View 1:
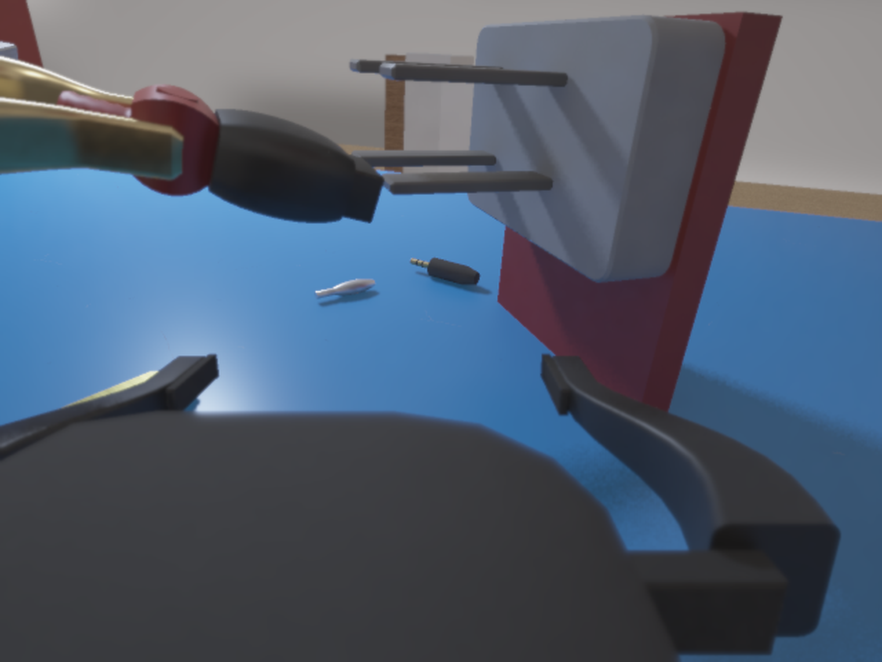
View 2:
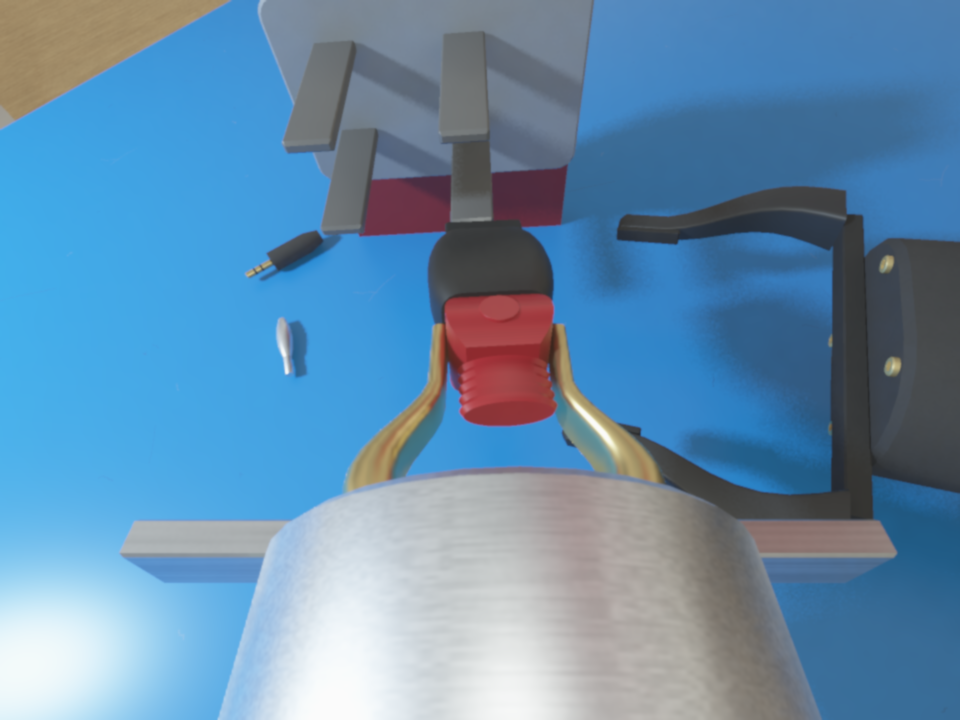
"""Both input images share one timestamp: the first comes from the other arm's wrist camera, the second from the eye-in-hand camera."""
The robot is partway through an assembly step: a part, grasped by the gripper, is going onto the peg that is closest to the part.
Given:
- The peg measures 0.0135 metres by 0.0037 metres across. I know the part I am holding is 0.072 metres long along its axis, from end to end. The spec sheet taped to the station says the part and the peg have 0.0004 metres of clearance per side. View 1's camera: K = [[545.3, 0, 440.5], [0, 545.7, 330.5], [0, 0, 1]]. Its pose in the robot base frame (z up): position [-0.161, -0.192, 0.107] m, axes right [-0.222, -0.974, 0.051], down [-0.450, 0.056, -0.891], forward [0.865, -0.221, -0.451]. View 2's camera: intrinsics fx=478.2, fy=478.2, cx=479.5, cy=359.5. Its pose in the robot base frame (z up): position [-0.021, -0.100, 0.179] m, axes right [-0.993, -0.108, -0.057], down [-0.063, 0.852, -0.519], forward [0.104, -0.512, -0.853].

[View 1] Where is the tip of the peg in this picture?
[384, 184]
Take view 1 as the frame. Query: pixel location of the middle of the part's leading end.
[366, 189]
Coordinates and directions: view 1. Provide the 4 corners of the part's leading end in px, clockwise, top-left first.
[362, 157], [385, 178], [371, 224], [350, 199]
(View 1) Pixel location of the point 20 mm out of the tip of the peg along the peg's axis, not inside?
[315, 185]
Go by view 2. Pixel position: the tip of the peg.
[472, 224]
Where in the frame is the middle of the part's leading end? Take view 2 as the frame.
[482, 240]
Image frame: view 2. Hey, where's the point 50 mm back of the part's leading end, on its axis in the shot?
[498, 343]
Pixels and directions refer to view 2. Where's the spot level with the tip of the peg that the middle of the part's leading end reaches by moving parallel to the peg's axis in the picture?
[482, 225]
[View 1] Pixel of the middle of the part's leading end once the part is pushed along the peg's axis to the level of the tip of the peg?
[387, 189]
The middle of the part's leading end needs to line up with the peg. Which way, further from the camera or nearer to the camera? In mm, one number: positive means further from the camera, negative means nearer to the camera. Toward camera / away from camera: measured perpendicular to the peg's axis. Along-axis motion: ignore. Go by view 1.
2.9
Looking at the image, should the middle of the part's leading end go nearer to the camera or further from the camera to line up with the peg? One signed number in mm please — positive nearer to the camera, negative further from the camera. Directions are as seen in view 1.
-2.9
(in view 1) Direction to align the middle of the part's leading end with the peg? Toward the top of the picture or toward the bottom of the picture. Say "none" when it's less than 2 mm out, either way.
none
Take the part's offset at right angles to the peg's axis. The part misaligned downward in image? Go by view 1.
Yes
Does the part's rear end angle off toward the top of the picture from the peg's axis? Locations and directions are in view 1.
Yes
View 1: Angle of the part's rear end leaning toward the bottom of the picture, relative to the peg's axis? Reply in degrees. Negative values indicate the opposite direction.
-15
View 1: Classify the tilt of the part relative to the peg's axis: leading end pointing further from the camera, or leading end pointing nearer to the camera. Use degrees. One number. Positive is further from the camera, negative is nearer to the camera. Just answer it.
8
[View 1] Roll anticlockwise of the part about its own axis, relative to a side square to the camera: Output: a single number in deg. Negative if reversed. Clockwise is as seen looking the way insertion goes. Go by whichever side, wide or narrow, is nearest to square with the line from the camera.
-12
